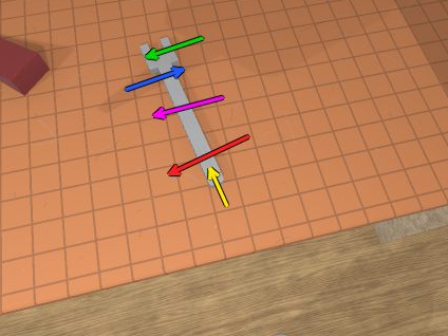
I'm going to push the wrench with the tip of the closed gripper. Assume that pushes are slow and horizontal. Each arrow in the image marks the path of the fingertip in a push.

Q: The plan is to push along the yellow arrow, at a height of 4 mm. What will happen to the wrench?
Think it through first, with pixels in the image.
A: The push goes from (226, 205) to (210, 169).
In the image, it goes mostly up.
The center of mass is at (180, 102).
The push's line passes through the center of mass.
Pushing up, through the center of mass, slides it with almost no turn.
Answer: It slides along with almost no turn.
